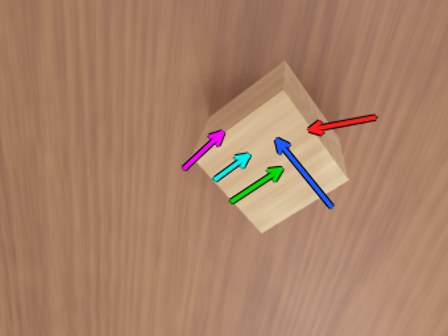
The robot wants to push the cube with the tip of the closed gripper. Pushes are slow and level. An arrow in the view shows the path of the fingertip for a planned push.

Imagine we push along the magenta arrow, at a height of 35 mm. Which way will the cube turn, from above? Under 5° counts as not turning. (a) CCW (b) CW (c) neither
b
